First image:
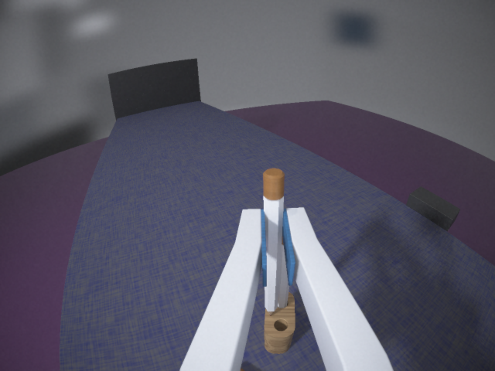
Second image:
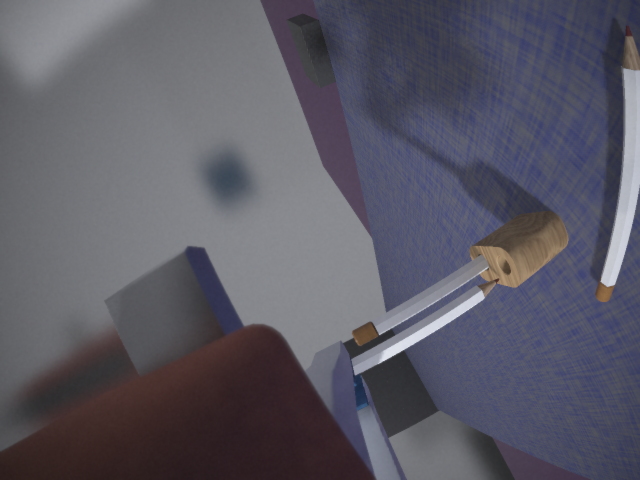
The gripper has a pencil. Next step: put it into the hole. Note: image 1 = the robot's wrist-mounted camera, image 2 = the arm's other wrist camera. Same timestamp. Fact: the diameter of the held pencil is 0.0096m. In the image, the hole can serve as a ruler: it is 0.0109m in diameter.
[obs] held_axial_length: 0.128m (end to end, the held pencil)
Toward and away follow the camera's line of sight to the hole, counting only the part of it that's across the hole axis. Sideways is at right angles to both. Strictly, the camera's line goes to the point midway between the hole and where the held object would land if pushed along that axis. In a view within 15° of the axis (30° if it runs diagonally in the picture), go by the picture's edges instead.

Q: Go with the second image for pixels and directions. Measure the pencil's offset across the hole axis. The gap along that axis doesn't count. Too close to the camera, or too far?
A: Too far.
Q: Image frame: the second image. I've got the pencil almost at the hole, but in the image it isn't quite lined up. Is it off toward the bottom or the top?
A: bottom
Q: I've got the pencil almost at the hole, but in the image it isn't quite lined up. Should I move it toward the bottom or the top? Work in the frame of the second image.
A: top
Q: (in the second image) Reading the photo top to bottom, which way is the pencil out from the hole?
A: Toward the bottom
